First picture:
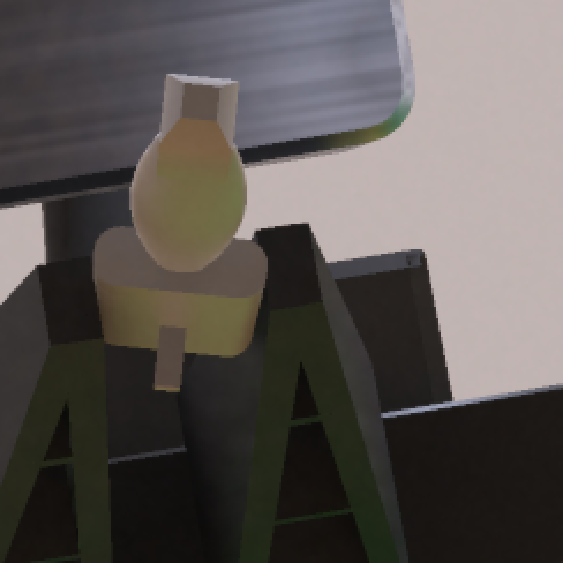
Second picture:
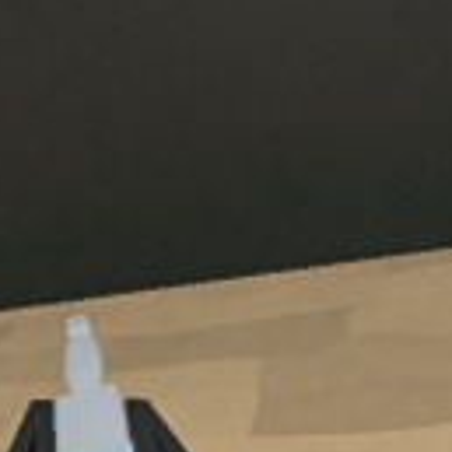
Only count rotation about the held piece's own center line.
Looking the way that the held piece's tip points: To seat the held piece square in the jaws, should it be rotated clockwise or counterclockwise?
Clockwise
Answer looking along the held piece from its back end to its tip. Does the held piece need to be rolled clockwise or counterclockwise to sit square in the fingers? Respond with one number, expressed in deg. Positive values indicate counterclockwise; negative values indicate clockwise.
-15
